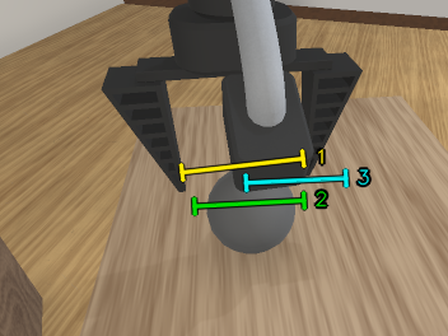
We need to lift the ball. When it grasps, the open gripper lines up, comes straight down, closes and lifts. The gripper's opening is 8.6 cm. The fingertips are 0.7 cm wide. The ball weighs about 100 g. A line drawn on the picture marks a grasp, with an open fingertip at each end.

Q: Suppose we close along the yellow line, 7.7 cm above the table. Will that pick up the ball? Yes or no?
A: No
